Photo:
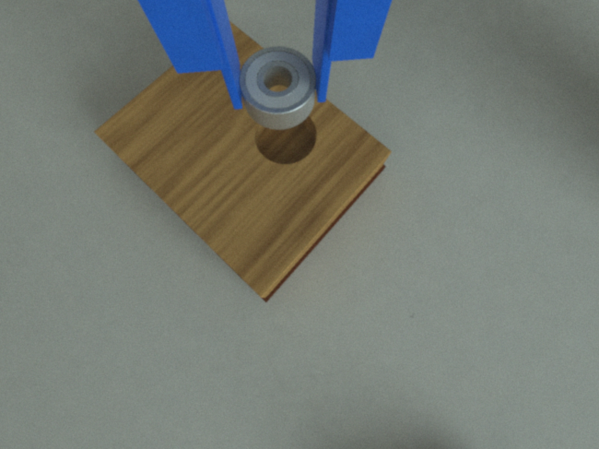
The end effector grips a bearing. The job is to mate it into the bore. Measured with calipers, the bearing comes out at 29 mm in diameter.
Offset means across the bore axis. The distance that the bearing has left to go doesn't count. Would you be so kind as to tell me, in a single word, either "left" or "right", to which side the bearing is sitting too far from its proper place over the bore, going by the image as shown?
left
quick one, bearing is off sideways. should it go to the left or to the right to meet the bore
to the right
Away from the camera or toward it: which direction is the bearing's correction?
Toward the camera.
